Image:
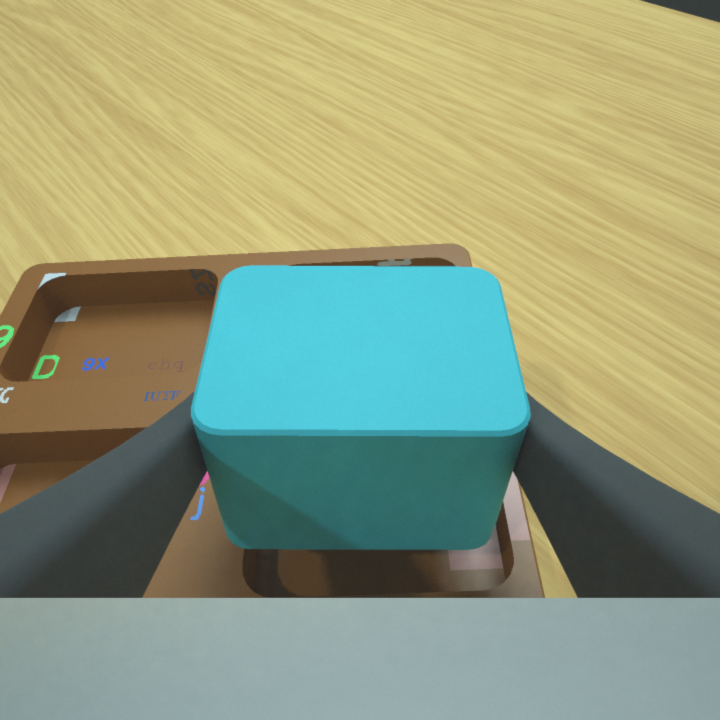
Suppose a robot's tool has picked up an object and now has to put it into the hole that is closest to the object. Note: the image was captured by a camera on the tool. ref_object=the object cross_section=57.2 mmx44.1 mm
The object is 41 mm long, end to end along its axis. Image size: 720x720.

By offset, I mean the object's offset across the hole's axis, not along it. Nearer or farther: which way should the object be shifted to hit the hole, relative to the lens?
Nearer
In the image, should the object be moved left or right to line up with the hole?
Right
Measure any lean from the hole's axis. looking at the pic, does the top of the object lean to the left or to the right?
right
